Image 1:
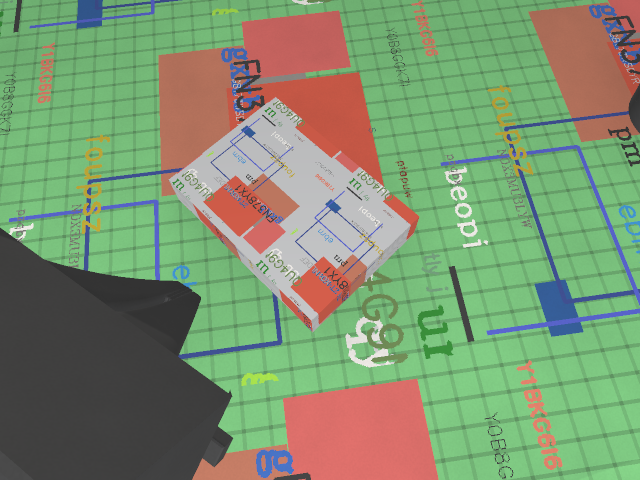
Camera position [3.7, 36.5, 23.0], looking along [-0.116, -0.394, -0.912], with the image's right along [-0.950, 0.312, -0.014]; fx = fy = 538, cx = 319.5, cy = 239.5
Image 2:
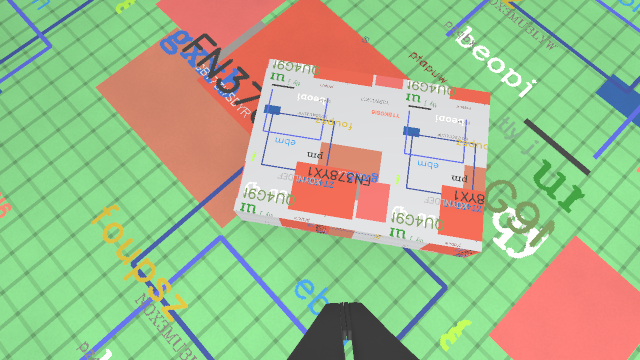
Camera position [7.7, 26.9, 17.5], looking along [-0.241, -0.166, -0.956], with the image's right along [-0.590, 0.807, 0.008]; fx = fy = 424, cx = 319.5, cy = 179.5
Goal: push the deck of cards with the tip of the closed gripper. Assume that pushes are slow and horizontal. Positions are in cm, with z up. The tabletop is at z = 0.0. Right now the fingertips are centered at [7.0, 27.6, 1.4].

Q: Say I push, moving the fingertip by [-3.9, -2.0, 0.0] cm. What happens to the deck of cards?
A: It slides along with almost no turn.

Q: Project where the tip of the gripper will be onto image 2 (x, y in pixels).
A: [359, 192]

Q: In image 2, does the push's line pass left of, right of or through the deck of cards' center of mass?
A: Through it
